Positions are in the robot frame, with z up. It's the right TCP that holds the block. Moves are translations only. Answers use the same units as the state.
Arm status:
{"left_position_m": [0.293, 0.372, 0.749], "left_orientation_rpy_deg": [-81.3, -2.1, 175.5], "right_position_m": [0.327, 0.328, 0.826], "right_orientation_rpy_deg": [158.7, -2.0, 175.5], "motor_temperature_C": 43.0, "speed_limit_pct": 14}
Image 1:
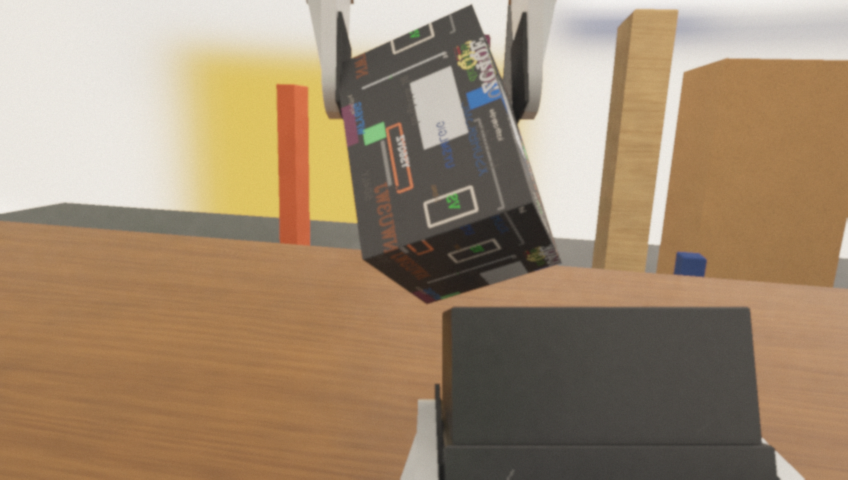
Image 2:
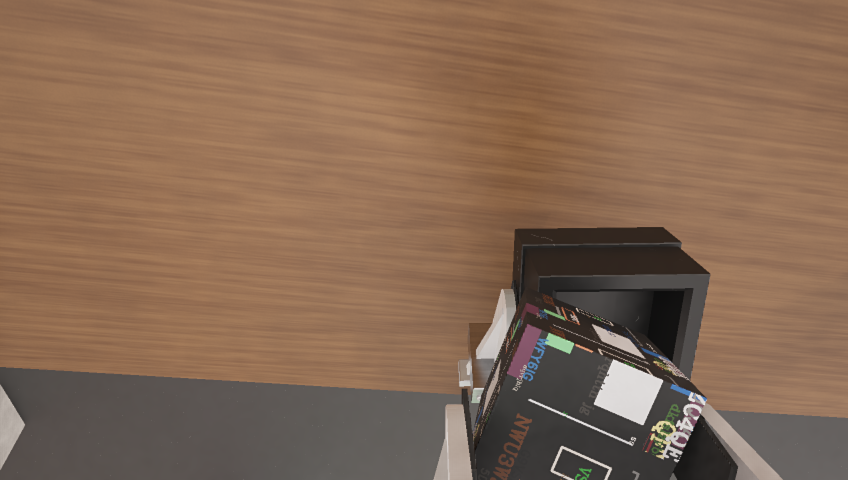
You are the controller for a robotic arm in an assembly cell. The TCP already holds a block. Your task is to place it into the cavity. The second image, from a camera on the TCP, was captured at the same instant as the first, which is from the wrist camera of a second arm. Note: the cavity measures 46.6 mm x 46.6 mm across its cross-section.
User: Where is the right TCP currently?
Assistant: [0.327, 0.328, 0.826]
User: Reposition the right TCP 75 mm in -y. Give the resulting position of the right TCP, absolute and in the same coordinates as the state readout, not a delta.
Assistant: [0.327, 0.253, 0.826]
